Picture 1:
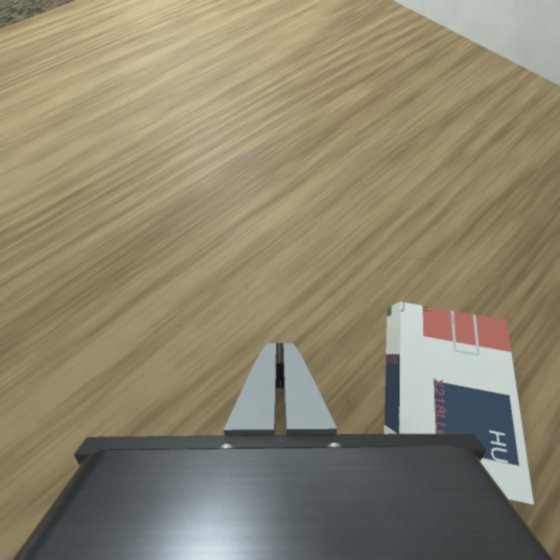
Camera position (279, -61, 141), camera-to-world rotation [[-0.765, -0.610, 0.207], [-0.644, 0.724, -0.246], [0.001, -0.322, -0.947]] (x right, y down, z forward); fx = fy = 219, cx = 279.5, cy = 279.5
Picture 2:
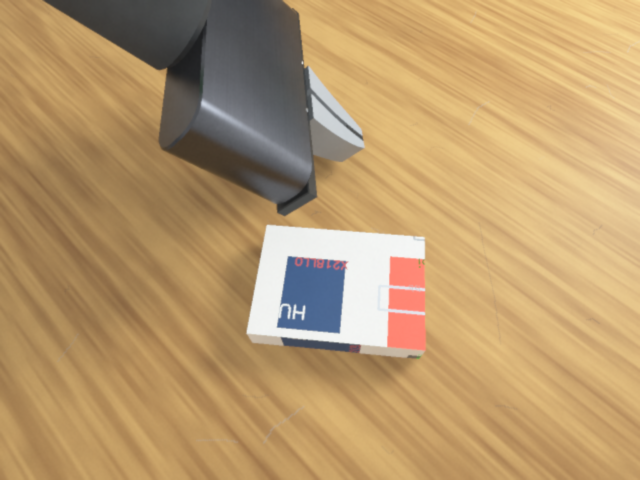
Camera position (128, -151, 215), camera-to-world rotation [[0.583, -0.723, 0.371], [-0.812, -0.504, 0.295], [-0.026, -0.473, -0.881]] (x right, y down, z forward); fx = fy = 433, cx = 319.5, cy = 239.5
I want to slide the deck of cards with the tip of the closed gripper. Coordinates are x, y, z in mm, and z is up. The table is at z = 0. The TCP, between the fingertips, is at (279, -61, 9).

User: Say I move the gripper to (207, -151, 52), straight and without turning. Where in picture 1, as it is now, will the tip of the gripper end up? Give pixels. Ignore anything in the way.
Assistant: (550, 296)

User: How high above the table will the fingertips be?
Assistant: 52 mm

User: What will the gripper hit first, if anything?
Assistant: Nothing

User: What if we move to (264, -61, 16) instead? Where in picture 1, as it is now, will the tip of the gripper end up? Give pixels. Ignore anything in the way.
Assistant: (301, 374)

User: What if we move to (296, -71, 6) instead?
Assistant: (268, 322)

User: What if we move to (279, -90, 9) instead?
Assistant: (310, 316)
